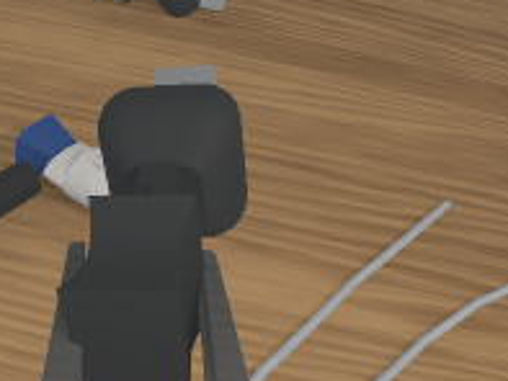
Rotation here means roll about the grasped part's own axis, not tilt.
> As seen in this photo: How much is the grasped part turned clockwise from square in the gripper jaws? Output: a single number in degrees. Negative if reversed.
-15
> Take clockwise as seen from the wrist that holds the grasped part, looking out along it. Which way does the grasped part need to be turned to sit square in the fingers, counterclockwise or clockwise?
clockwise
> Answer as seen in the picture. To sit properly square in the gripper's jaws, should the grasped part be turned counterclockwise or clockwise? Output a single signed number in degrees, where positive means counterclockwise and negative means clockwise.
-15
